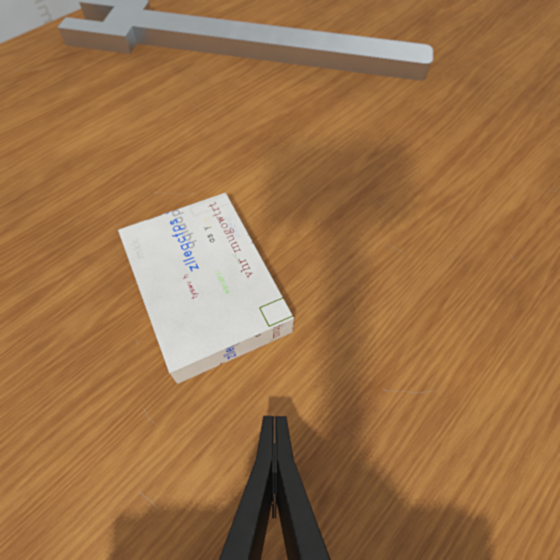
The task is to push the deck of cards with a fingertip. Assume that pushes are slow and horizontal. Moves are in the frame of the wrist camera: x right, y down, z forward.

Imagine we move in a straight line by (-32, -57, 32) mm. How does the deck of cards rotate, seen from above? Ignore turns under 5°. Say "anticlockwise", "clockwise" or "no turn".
no turn

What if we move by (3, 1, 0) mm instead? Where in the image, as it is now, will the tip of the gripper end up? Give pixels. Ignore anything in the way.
(280, 438)

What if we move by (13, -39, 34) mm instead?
(301, 333)

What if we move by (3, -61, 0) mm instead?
(282, 292)
